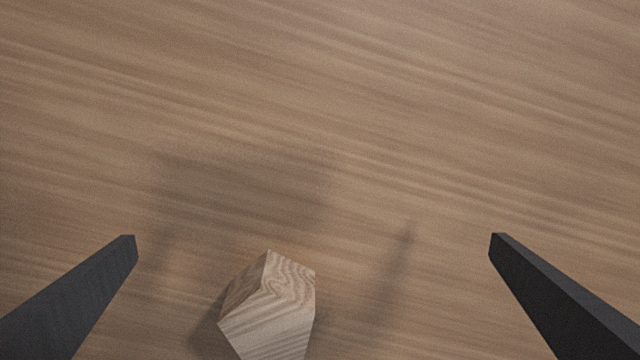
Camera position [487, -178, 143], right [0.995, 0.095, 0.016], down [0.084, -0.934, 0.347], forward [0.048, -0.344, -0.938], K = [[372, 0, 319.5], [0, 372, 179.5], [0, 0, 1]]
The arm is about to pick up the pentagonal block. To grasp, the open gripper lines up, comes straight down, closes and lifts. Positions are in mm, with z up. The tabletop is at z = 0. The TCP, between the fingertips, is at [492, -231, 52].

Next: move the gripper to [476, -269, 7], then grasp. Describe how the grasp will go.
A finger catches its edge, and pushes it aside.
